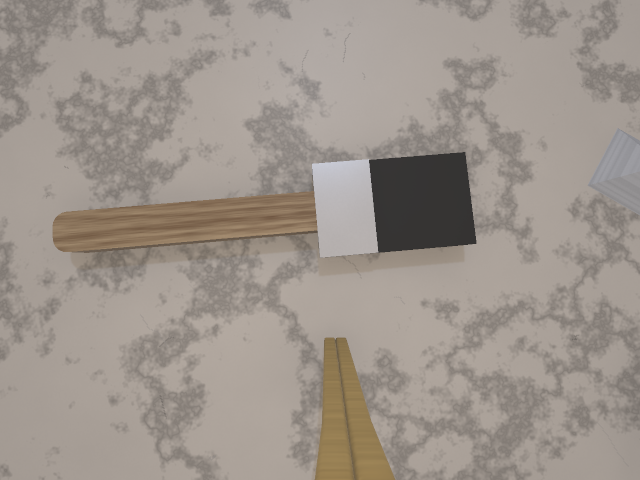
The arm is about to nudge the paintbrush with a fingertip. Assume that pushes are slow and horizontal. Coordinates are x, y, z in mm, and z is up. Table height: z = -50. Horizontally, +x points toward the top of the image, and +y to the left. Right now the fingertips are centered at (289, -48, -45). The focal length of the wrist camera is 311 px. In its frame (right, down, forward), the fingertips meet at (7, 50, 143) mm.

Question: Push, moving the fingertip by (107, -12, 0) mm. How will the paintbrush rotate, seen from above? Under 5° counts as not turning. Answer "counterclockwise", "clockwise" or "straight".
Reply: counterclockwise

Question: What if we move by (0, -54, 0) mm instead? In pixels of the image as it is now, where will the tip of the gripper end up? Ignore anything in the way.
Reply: (451, 348)
